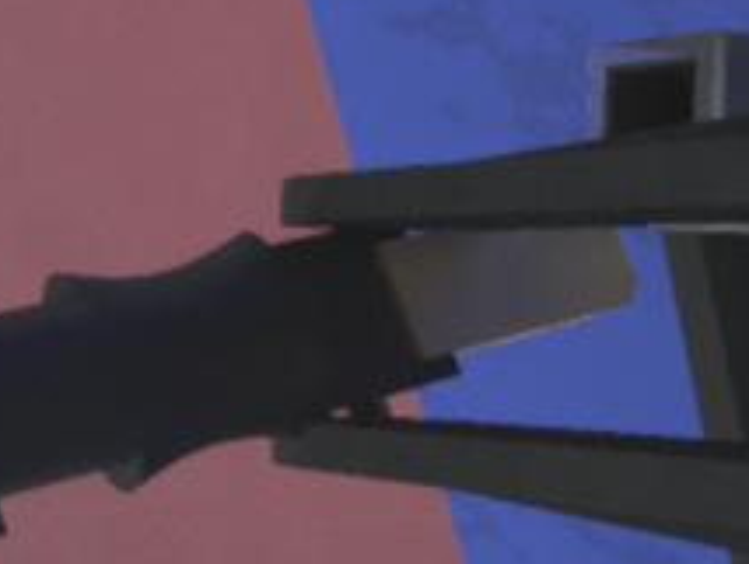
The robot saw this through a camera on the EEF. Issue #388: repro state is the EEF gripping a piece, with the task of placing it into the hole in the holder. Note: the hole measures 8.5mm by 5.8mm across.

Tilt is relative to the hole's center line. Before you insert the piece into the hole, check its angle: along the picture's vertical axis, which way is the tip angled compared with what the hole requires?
Up
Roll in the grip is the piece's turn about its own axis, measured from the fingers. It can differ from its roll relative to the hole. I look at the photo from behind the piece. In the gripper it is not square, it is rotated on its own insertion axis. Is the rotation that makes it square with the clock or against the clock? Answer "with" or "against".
with
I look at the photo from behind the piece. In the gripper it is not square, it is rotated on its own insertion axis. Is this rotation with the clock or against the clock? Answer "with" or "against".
against
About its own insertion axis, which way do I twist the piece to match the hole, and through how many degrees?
Clockwise, through 17 degrees.
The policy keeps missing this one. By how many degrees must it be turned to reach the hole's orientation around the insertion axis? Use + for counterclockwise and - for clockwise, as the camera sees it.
-17°
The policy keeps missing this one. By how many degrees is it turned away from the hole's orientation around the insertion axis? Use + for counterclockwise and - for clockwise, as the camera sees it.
17°
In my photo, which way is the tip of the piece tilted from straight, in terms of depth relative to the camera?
Away from the camera
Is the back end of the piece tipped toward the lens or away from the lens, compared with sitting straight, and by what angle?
Toward the lens, 7°
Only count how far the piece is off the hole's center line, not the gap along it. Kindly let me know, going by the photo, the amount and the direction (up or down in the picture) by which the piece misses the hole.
Down, 8.2 mm
